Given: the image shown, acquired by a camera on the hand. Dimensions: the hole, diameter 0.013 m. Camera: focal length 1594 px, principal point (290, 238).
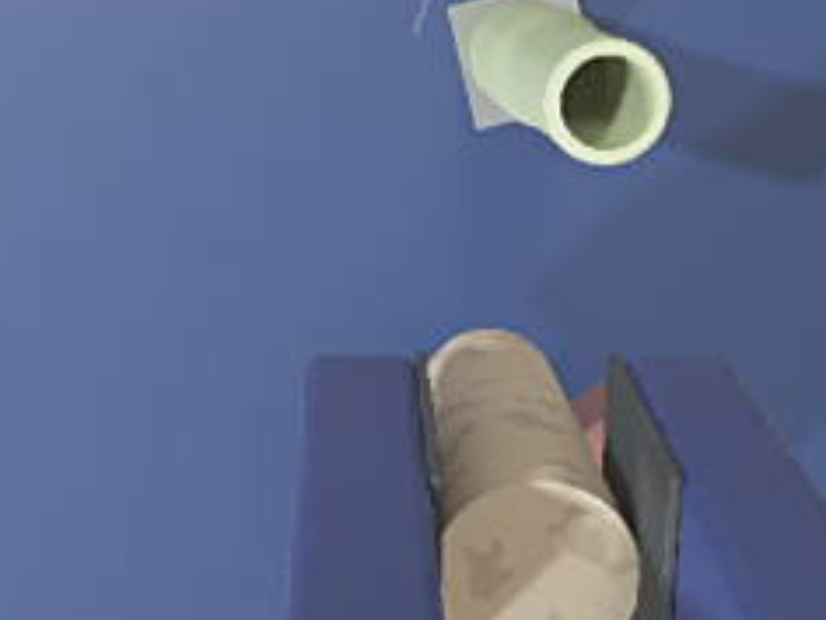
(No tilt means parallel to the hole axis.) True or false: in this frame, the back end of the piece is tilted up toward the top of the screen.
False
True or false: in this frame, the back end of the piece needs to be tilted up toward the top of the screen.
True
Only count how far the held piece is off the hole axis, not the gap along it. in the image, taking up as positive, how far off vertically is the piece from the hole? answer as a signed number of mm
-14 mm
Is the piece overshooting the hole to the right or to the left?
left
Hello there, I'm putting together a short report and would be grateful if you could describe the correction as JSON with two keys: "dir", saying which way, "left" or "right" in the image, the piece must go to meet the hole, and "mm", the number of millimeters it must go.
{"dir": "right", "mm": 26}
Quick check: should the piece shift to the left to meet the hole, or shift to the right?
It should shift to the right.
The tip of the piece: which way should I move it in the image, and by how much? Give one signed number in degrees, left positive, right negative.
2°
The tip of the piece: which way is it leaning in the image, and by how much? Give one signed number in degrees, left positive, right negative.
-2°
